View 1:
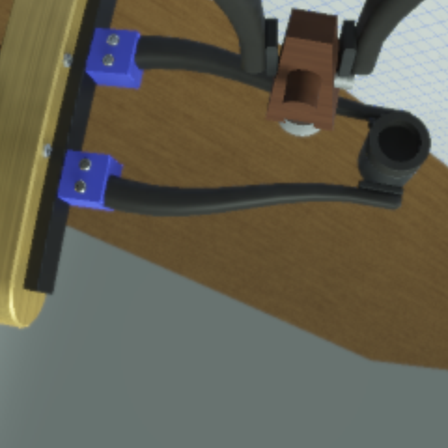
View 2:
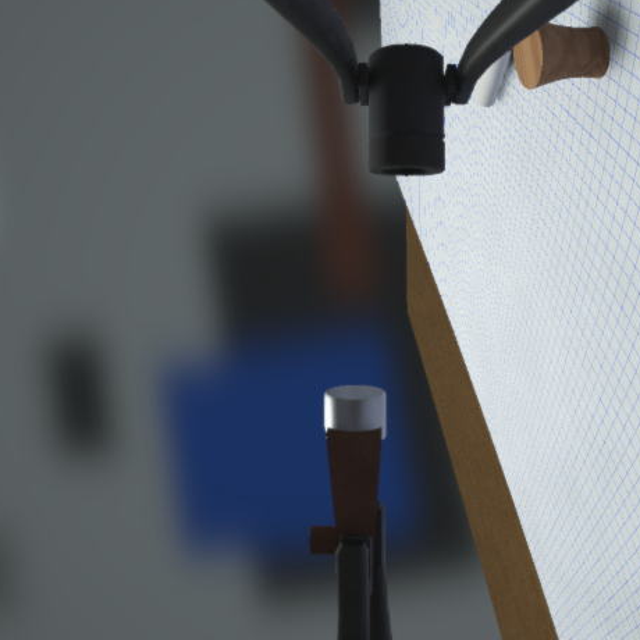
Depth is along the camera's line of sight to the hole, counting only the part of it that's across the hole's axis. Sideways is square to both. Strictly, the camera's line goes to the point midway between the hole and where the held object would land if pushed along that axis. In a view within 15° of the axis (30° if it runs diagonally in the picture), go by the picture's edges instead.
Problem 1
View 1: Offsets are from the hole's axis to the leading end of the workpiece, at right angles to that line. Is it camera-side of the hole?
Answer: Yes.
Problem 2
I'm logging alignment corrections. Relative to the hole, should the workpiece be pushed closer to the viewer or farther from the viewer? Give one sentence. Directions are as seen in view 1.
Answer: It should be pushed farther from the viewer.
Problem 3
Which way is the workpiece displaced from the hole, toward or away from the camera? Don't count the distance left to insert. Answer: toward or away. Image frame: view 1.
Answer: toward
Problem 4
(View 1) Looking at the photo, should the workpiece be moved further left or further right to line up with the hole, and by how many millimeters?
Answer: Further right, 27.8 mm
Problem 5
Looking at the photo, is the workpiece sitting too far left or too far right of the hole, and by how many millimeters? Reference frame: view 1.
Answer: Too far left, 27.8 mm
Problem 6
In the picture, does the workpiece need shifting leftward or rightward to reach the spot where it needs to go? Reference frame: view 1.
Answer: It needs shifting rightward.
